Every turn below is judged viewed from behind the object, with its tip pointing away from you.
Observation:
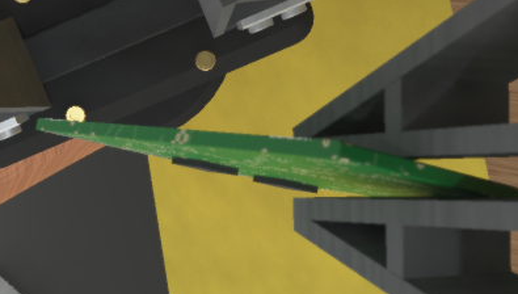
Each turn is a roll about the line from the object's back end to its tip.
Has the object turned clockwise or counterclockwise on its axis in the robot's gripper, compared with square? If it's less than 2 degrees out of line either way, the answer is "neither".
Clockwise
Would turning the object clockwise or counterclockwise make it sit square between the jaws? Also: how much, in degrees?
Counterclockwise, 11 degrees
